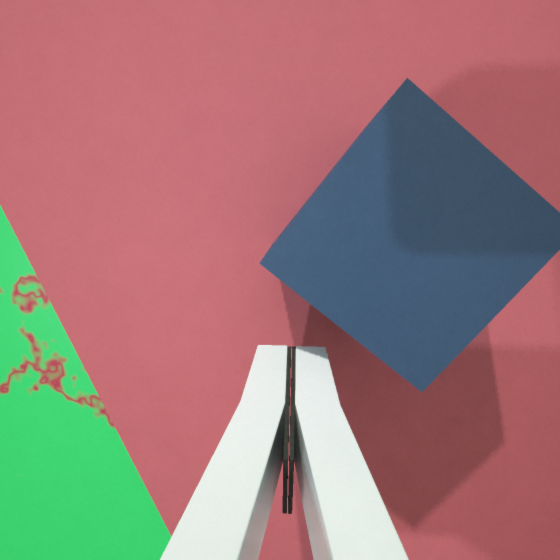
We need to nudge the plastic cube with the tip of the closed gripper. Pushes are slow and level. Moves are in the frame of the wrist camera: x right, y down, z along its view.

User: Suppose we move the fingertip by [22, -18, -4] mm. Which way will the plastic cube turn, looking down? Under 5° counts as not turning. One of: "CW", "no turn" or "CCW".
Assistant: CCW

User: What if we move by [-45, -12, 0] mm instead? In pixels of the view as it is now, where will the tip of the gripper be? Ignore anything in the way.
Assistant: [118, 325]

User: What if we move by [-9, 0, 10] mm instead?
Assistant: [259, 364]
